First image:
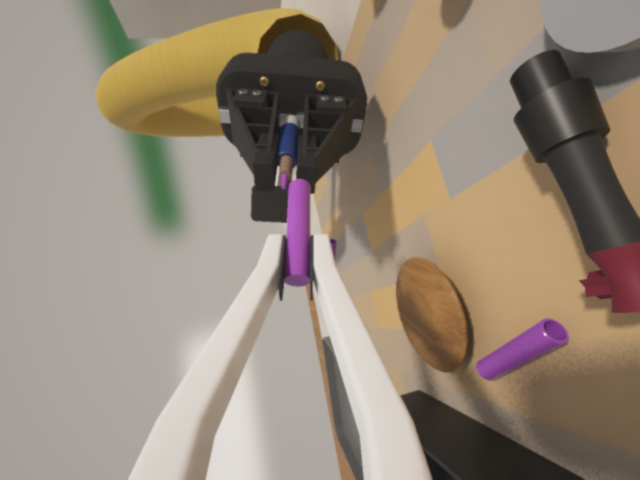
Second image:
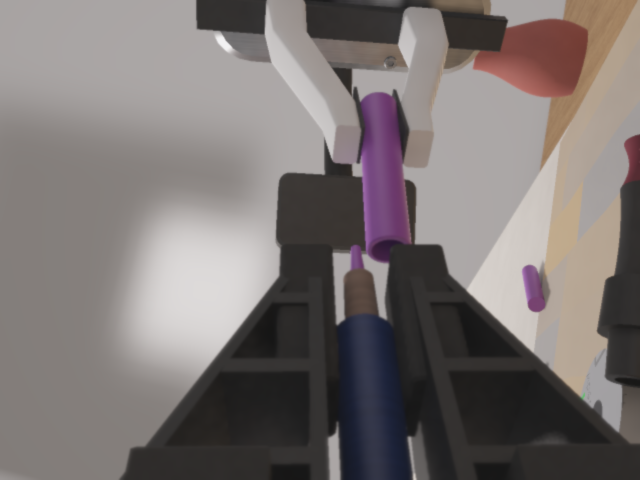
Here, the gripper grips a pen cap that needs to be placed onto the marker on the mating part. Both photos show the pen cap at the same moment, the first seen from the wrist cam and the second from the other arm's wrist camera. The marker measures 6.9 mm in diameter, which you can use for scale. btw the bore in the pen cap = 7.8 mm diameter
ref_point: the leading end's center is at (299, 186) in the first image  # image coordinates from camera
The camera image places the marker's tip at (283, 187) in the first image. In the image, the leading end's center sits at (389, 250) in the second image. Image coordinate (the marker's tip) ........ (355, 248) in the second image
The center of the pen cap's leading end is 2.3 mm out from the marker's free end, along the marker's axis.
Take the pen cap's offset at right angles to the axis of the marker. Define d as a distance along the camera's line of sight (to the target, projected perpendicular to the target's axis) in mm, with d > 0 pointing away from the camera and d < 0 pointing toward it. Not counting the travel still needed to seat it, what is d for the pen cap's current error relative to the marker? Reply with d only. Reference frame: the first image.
-3.1
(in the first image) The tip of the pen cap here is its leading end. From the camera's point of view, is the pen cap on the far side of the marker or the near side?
The near side
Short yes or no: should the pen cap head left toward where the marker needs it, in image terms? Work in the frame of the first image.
Yes
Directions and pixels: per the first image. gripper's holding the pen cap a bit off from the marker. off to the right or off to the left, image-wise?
to the right
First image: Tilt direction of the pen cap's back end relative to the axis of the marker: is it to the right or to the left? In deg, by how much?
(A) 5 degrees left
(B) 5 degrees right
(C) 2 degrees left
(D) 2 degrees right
D
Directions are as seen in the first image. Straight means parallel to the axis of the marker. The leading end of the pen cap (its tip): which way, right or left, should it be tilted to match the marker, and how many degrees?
Right, 2°
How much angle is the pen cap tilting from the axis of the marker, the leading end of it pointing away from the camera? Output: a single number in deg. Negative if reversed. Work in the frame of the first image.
-9
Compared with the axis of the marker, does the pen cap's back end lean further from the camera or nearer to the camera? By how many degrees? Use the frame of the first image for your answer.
9 degrees further
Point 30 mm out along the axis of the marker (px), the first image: (278, 231)
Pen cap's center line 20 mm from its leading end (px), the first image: (298, 220)
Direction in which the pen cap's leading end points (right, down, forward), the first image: [-0.02, -0.83, 0.55]
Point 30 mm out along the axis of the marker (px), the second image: (348, 166)
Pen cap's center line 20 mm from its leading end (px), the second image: (383, 184)
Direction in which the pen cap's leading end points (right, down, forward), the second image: [-0.01, 0.77, -0.63]
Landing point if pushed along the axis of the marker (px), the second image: (390, 257)
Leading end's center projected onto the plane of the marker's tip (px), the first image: (299, 183)
